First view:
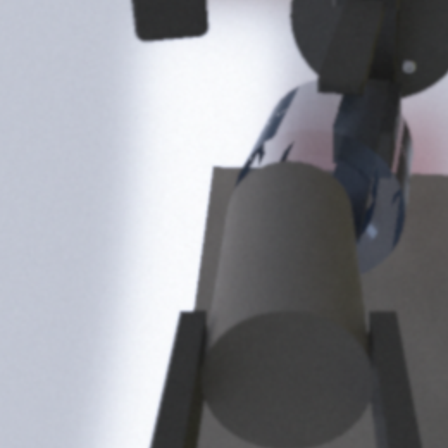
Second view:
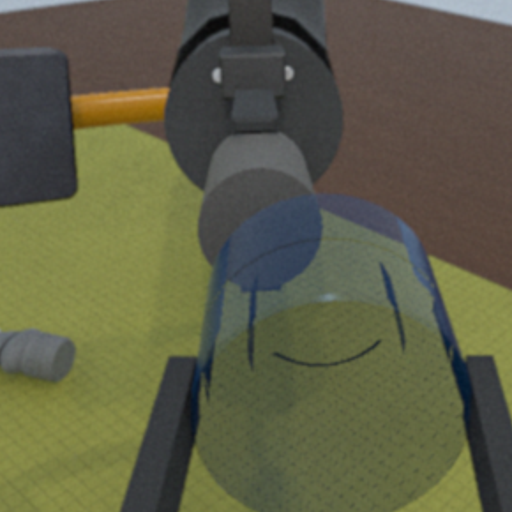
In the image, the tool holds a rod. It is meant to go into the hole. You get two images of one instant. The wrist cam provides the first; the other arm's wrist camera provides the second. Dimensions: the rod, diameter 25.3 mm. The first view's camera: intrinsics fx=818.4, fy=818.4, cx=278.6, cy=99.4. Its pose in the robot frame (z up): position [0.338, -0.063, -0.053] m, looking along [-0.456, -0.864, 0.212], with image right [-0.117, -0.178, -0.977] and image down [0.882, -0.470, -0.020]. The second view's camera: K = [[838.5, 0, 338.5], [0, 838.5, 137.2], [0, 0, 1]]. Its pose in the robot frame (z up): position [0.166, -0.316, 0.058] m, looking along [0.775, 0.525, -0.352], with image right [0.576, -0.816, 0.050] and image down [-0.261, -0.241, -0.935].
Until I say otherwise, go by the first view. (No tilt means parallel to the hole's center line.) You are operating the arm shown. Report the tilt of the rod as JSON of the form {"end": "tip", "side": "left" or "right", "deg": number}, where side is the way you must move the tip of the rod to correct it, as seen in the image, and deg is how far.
{"end": "tip", "side": "right", "deg": 10}
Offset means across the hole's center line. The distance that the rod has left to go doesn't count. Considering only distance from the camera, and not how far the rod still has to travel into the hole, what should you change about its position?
Move it farther from the camera
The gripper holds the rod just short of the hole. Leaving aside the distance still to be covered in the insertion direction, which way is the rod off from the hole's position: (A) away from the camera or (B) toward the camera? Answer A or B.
B
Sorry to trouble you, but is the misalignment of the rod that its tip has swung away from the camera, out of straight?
Yes
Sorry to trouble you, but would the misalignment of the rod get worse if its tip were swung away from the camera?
Yes
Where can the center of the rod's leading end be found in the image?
[289, 217]
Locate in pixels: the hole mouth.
[318, 208]
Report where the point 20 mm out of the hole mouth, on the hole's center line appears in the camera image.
[302, 255]
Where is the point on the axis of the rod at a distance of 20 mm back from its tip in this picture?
[288, 271]
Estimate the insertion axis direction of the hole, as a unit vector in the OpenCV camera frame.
[0.20, -0.39, 0.90]
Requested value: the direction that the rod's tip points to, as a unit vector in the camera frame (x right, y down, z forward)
[0.02, -0.36, 0.93]
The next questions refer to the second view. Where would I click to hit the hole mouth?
[321, 297]
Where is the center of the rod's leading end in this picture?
[260, 229]
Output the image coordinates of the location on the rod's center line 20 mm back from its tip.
[259, 204]
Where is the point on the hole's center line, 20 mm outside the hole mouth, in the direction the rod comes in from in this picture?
[316, 243]
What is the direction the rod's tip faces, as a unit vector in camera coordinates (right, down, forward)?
[0.10, 0.17, -0.98]
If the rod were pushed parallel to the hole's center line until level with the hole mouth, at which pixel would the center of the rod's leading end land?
[258, 289]
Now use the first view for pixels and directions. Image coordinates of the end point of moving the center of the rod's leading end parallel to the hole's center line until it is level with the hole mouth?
[309, 164]
